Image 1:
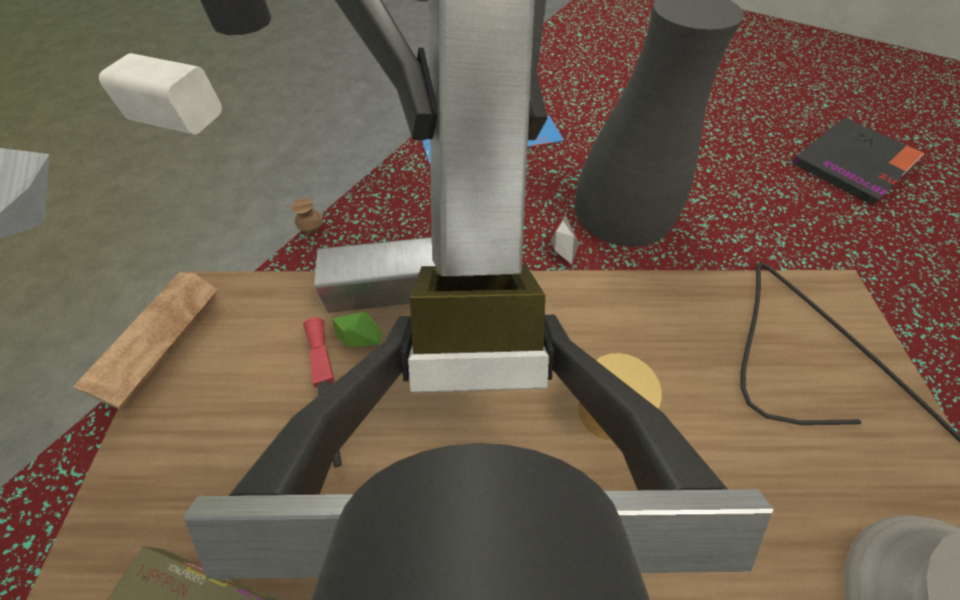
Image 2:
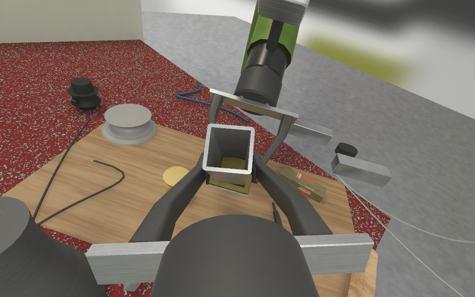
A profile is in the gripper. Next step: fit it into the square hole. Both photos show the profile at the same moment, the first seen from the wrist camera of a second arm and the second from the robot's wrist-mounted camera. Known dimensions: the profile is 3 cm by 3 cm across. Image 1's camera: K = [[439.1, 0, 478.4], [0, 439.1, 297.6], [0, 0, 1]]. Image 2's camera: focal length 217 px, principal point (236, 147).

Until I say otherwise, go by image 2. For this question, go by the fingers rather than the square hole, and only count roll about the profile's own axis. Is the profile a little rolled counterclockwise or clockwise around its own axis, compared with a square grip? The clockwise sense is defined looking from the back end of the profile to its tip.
clockwise

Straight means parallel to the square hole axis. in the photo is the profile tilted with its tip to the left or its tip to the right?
right

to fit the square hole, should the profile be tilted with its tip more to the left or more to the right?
left

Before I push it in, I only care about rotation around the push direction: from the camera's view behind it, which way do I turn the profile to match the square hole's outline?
Clockwise

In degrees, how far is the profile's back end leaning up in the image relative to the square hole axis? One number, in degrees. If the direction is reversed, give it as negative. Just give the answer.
0
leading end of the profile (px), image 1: (474, 265)
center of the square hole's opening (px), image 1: (475, 278)
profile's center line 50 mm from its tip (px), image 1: (476, 127)
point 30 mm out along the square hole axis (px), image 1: (474, 198)
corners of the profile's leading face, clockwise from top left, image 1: (431, 258), (501, 256), (523, 273), (441, 276)
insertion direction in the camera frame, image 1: [0.01, 0.95, 0.30]
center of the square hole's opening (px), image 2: (232, 167)
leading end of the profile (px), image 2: (232, 169)
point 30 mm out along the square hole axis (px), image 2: (233, 163)
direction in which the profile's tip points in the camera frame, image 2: [0.00, 0.23, 0.97]
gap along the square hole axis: 4.5 mm
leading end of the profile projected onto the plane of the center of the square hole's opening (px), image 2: (232, 169)
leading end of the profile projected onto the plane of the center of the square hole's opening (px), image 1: (474, 276)
